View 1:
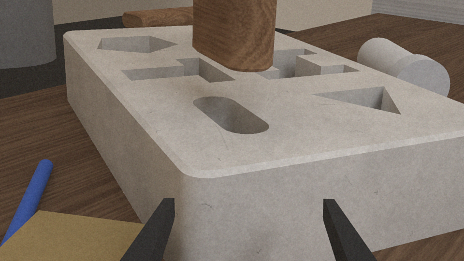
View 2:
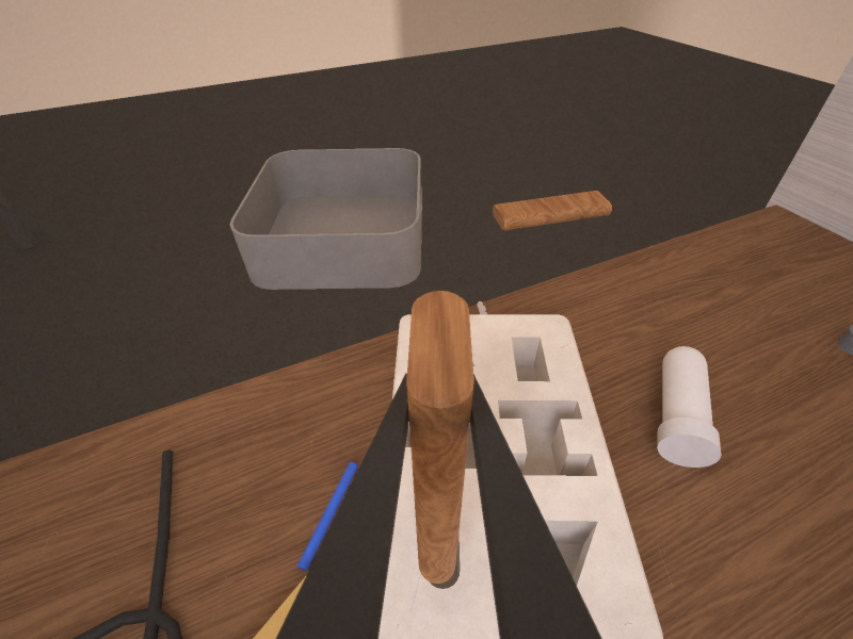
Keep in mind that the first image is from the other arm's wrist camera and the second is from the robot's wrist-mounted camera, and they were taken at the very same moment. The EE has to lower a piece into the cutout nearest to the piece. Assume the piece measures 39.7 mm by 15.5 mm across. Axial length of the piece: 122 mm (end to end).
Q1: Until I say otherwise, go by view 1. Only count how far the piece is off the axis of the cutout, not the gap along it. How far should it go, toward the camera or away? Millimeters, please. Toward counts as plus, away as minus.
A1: -4.8 mm
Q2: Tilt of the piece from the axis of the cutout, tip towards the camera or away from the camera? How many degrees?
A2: 1° towards
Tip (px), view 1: (230, 58)
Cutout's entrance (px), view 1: (229, 113)
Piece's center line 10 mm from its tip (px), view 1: (231, 27)
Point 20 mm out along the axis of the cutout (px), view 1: (231, 56)
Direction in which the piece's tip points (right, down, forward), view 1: [-0.04, 0.94, 0.34]
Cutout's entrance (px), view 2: (442, 541)
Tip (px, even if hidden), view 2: (437, 533)
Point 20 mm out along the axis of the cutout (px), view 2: (442, 524)
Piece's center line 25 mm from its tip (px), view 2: (437, 509)
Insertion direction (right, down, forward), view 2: [0.02, 0.72, 0.70]
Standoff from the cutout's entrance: 20.5 mm
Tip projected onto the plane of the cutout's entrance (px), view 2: (437, 550)
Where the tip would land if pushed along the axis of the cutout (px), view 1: (227, 118)
